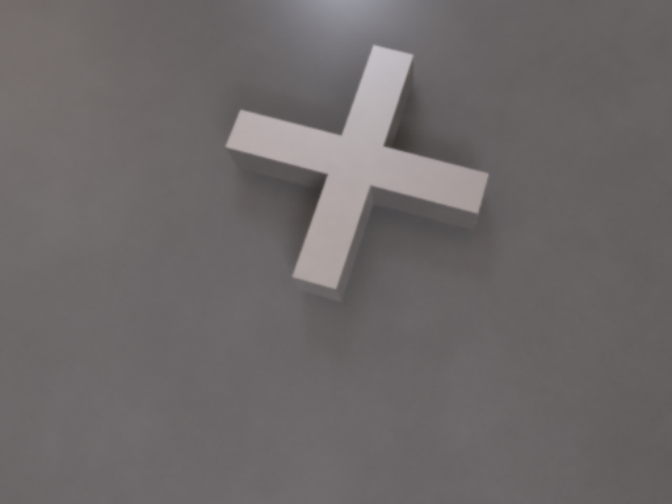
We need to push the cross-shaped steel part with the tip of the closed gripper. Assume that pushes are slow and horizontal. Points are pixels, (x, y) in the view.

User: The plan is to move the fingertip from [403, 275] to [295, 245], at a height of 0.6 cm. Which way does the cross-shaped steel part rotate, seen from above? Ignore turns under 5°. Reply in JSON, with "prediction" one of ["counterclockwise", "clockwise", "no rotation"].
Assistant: {"prediction": "clockwise"}
